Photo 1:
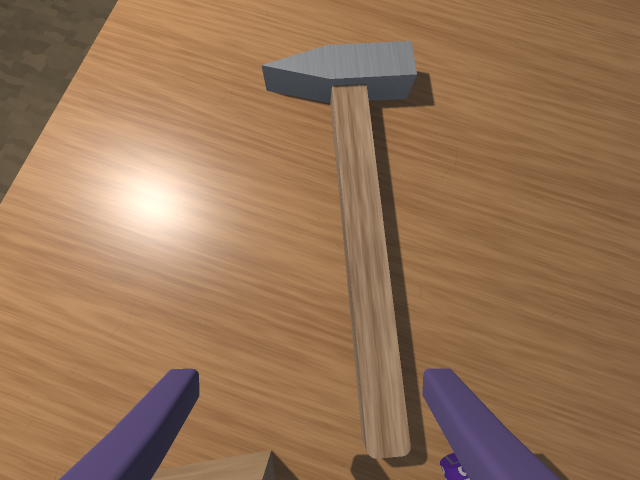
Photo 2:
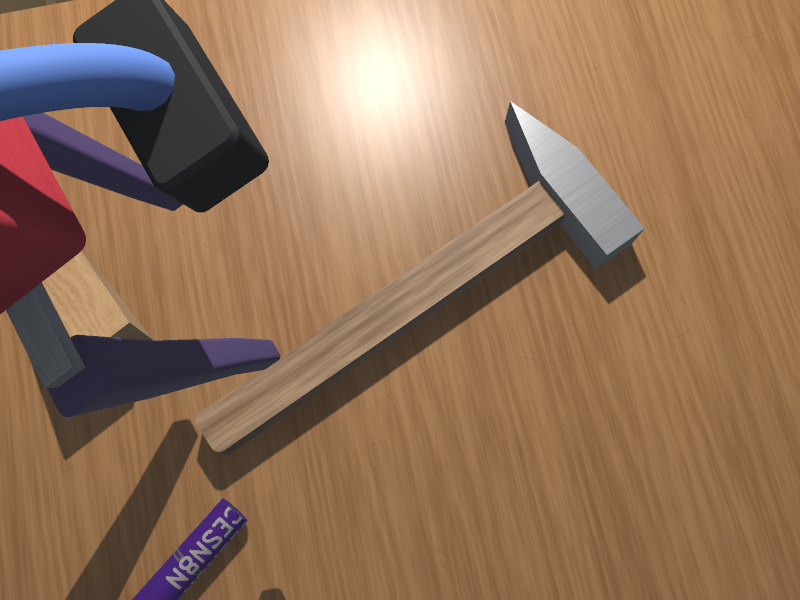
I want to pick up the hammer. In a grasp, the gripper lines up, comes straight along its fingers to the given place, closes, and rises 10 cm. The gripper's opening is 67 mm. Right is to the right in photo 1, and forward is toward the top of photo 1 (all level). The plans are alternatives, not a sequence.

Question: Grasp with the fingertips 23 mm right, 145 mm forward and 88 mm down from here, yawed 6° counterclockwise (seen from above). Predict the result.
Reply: It's held firmly, and lifts cleanly.

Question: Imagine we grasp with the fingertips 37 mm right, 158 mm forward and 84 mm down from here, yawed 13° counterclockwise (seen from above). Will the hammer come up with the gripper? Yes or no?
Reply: Yes

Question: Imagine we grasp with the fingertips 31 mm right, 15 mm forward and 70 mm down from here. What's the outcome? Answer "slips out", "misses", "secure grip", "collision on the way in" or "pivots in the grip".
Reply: misses

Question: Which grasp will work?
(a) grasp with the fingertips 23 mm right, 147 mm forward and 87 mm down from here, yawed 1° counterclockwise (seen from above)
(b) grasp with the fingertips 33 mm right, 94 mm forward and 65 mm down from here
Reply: (a)

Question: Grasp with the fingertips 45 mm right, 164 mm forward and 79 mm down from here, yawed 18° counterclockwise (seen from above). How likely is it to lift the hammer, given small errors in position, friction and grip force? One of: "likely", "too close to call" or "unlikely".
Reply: too close to call

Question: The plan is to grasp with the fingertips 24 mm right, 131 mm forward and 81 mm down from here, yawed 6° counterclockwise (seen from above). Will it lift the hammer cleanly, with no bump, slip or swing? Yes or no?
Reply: Yes

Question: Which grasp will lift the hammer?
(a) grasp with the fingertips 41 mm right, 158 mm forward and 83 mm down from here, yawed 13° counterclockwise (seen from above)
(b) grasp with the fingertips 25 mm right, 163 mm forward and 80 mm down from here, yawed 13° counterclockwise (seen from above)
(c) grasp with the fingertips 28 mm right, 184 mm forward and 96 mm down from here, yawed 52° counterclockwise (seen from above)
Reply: (a)

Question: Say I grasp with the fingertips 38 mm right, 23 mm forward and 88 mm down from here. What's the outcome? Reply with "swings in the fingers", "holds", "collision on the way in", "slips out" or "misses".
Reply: swings in the fingers

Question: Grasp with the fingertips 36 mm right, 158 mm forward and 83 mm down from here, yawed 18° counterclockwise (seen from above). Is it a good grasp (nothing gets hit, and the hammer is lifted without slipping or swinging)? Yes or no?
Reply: Yes

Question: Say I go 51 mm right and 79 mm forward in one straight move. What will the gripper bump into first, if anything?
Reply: Nothing
